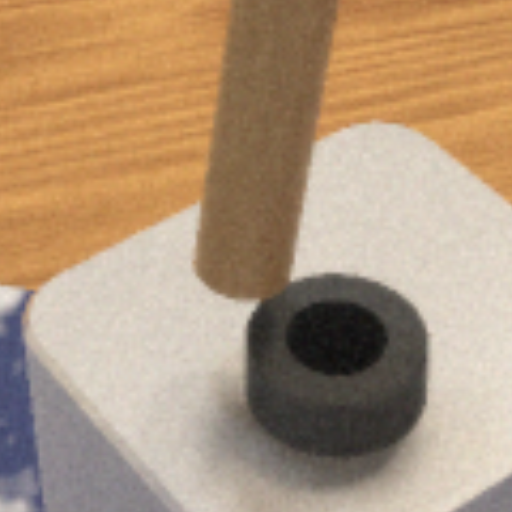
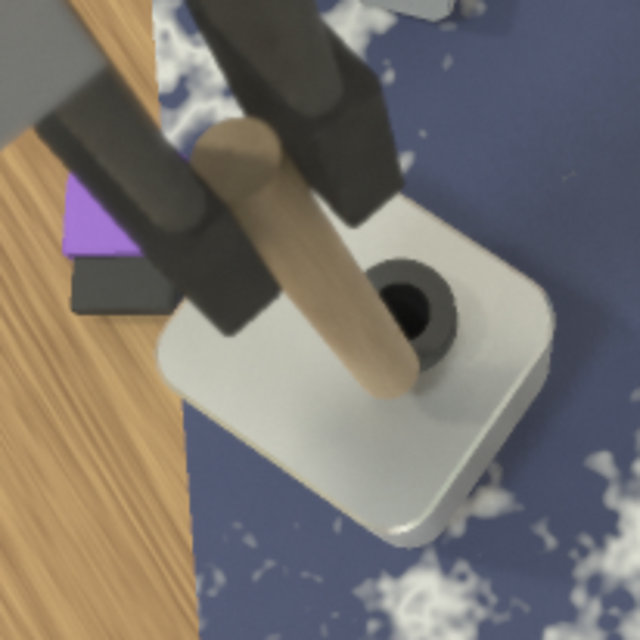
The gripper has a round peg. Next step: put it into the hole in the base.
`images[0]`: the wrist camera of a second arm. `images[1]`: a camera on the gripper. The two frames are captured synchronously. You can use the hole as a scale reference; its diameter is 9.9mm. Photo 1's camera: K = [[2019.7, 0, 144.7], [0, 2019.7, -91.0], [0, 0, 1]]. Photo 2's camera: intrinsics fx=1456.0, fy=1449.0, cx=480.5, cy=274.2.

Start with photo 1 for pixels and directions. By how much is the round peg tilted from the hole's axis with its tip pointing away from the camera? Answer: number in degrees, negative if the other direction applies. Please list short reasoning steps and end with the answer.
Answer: If it were straight, the round peg would be seen about 45° from end-on
It's seen about 50° from end-on
Its back end leans 50 - 45 = 5° away from the camera, so its tip points towards the camera
Final answer: -5
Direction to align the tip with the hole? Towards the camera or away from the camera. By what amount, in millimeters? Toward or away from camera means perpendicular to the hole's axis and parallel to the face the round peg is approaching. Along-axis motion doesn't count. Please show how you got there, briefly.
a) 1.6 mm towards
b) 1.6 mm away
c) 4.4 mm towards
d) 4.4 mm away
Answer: Photo 1: tip at [242, 267], hole at [336, 337]
Photo 2: tip at [388, 369], hole at [399, 312]
Let g be the gap along the axis, d the offset away from photo 1's camera, and s the offset to the right in photo 1
s ≈ -9.1 mm
In photo 1 it looks 6.4 mm out along the axis: 0.68 g + 0.73 d + 0.02 s = 6.4
In photo 2 it looks -4.6 mm across the axis (right is positive): -1.0 d + 0.02 s = -4.6
Solving: g = 4.9 mm, d = 4.4 mm
Final answer: c
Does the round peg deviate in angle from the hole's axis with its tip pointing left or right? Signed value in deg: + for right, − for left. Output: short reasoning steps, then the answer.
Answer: Tip at [242, 267]
20 mm back along its center line: [268, 102]
If it were straight, that would be at [237, 111]
The difference has a component of 31.1 px right
At about 10.81 px/mm, that's 31.1 / 10.81 = 2.9 mm
Its back end leans asin(2.9 / 20) = 8° that way, so its tip points left
Final answer: -8
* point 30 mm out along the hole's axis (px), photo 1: [337, 101]
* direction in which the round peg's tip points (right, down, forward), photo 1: [-0.10, 0.86, 0.51]
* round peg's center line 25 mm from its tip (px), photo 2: [351, 318]
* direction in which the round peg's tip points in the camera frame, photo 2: [0.14, 0.34, 0.93]
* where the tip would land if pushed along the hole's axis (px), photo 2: [390, 374]
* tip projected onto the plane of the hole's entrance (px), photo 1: [243, 304]
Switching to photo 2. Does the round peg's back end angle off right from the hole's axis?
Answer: no
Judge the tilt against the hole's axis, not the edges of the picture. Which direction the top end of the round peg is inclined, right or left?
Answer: It is inclined to the left.
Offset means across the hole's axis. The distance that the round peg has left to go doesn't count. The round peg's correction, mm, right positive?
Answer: 1.3 mm
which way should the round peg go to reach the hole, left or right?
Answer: right
